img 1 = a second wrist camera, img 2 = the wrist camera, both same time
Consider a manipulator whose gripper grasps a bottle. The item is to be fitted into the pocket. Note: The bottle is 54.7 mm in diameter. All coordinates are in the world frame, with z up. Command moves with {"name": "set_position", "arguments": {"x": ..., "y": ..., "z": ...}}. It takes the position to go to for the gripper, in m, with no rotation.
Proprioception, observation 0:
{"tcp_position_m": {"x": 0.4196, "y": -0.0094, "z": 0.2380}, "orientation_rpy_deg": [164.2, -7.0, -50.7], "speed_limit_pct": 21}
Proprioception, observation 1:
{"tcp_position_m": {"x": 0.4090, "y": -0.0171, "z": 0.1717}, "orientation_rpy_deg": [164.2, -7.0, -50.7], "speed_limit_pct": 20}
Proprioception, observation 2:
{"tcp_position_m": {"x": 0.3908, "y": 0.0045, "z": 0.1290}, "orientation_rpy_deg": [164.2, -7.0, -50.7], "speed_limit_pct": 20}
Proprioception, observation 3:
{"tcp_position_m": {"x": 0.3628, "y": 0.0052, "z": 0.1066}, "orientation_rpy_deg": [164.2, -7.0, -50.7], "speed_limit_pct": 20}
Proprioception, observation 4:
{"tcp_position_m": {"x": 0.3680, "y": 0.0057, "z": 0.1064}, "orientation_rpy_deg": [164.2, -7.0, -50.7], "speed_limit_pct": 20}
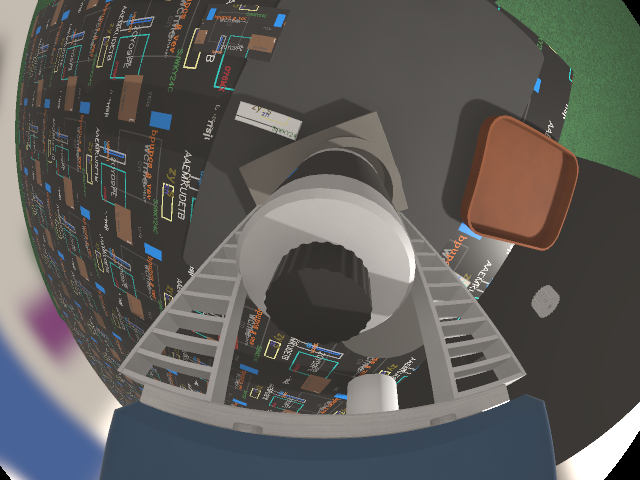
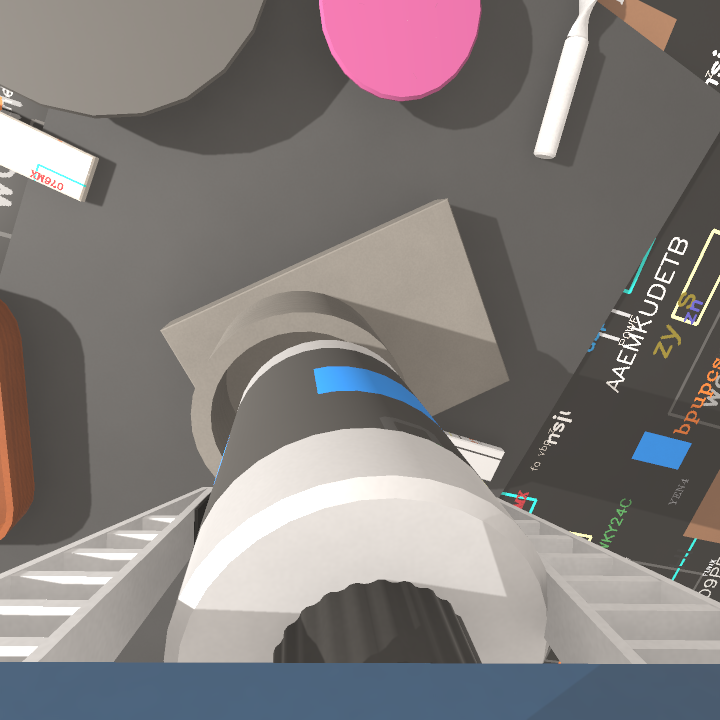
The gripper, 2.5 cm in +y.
{"name": "set_position", "arguments": {"x": 0.3680, "y": 0.0307, "z": 0.1064}}

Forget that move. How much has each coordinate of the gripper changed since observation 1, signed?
{"x": -0.0410, "y": 0.0228, "z": -0.0653}
